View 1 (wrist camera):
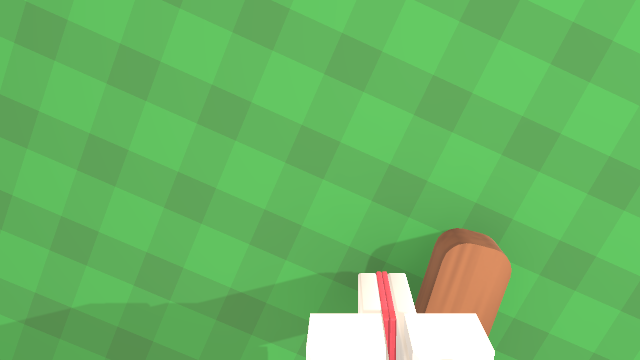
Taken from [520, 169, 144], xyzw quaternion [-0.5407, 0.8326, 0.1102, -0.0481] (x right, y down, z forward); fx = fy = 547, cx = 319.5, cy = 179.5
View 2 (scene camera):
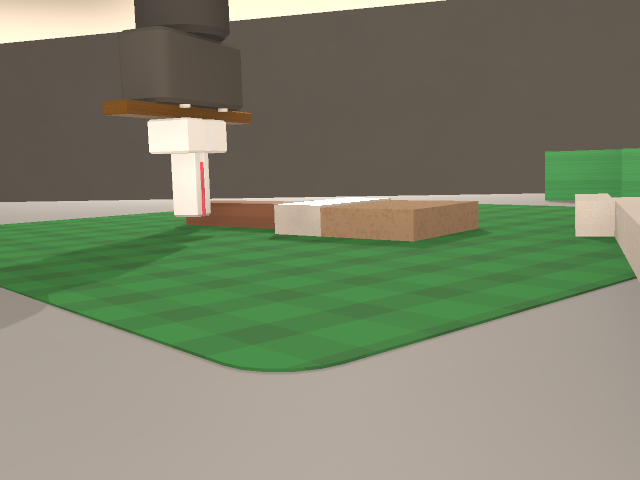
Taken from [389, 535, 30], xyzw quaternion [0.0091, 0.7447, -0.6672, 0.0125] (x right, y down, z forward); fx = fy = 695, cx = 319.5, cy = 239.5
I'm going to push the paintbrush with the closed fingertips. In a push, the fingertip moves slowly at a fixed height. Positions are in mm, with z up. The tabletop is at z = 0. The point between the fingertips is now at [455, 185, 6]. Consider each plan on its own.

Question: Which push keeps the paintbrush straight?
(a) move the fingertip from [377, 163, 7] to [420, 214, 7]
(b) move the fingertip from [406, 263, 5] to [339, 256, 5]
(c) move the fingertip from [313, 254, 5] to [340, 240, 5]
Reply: (c)
